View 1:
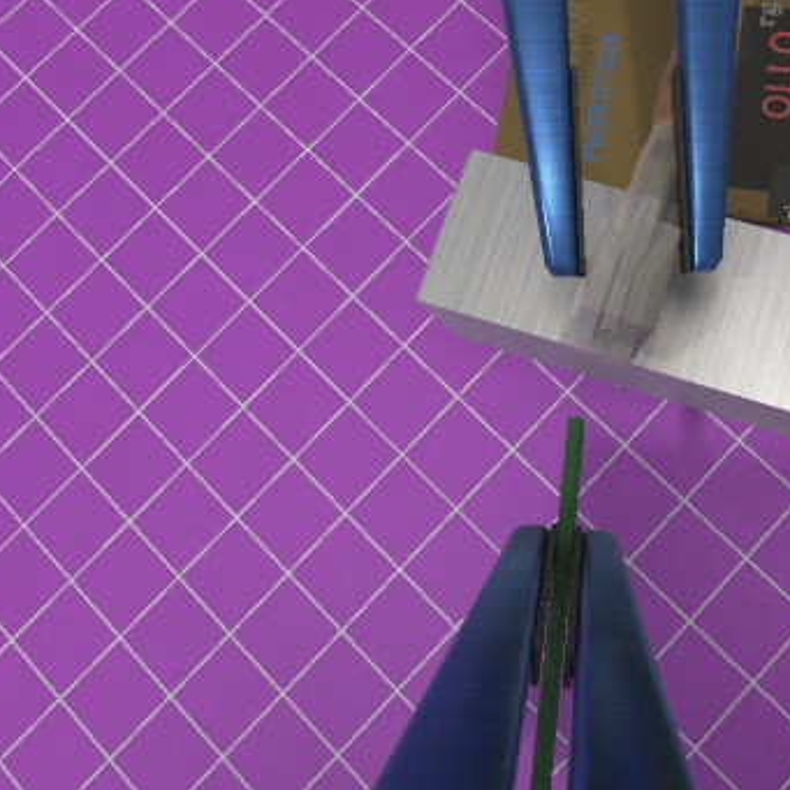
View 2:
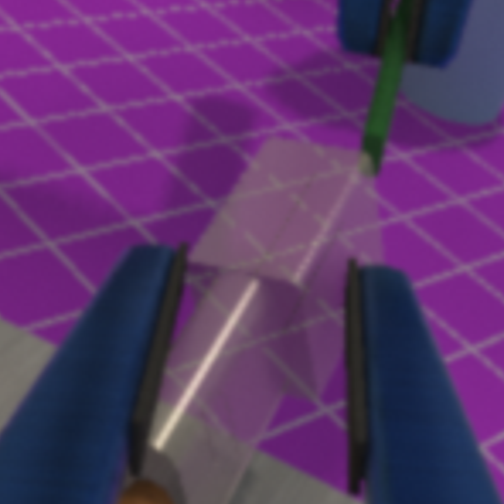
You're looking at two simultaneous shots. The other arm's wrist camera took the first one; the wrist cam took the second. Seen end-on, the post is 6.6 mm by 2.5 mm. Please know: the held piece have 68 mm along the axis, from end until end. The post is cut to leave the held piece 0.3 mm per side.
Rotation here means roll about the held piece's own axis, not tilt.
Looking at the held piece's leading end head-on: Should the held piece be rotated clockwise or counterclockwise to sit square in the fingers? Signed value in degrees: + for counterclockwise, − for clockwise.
13

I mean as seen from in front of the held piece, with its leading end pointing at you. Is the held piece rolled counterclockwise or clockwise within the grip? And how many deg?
13° clockwise

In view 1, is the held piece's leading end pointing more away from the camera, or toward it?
Toward

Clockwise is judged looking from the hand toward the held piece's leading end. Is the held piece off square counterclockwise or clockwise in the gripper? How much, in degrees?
13° counterclockwise

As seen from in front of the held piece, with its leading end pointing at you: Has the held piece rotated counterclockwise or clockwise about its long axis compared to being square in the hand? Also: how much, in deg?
13° clockwise
